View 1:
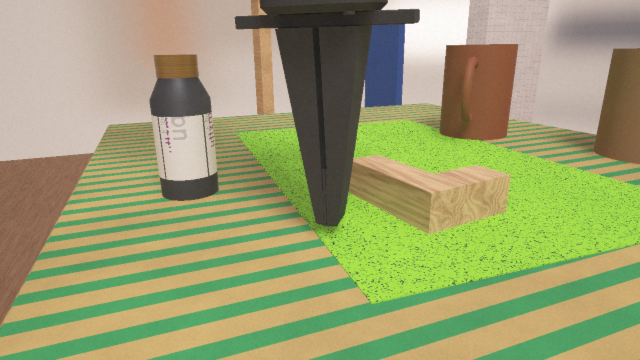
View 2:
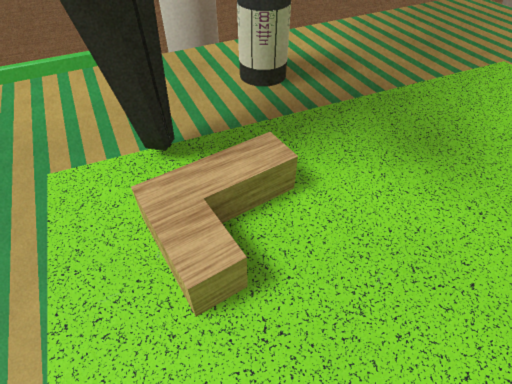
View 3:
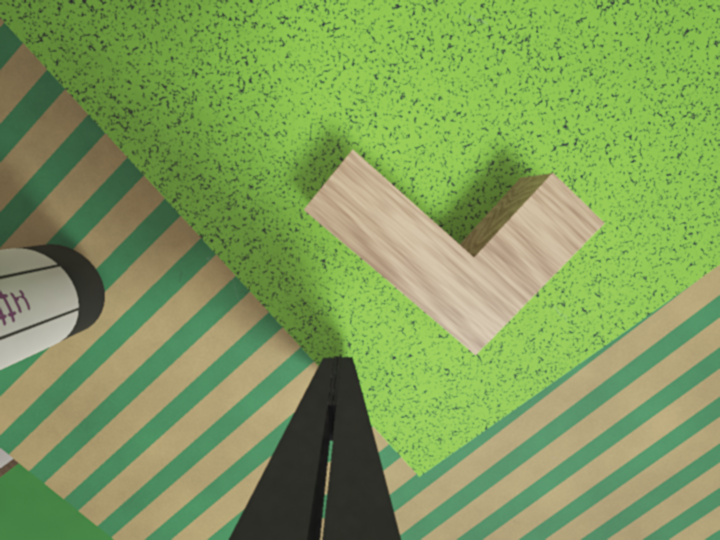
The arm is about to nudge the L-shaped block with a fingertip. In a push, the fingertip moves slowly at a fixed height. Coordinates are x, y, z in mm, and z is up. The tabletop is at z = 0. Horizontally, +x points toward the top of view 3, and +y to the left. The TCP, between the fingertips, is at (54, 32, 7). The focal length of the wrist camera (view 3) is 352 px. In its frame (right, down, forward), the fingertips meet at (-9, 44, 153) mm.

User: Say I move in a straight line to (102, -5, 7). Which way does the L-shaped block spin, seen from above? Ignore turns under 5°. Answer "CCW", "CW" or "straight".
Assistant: straight
